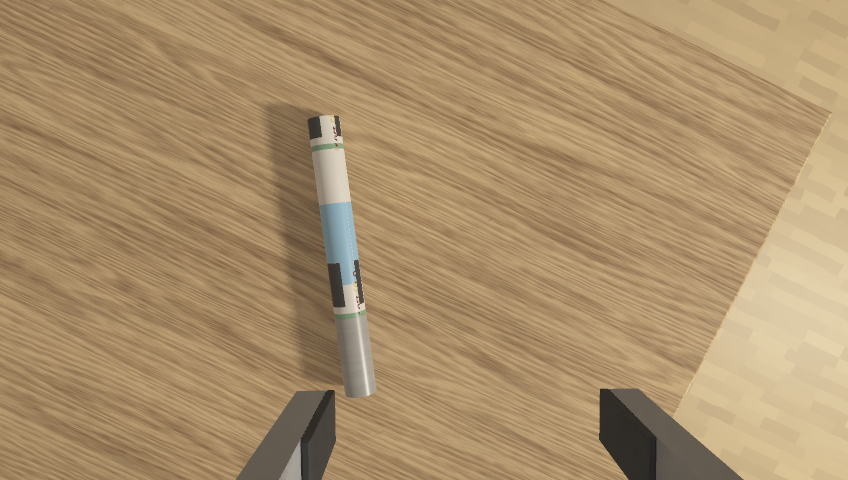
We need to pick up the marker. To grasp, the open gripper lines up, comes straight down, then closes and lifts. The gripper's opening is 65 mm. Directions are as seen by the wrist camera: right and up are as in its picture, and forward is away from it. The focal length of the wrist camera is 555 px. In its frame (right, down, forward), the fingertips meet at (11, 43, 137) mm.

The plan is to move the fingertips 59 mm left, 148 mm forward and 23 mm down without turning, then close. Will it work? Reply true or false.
true

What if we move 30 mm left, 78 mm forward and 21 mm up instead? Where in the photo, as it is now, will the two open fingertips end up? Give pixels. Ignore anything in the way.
(289, 297) and (457, 296)

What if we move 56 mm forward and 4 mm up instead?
(361, 352) and (547, 351)
